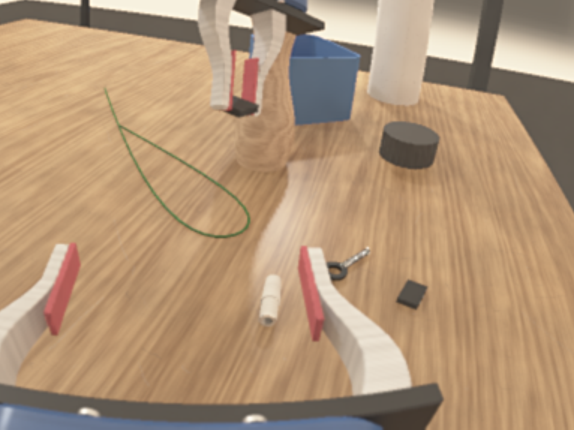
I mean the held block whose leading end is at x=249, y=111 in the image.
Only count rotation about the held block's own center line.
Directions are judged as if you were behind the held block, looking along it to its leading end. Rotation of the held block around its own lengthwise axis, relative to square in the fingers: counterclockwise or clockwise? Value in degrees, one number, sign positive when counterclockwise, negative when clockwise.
-19

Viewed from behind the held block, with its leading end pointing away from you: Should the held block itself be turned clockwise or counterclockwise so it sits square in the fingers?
Counterclockwise

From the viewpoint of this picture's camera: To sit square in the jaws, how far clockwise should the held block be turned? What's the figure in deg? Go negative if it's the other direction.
+19

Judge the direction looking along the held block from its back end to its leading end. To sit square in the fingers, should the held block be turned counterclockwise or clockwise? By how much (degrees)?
Counterclockwise, 19°
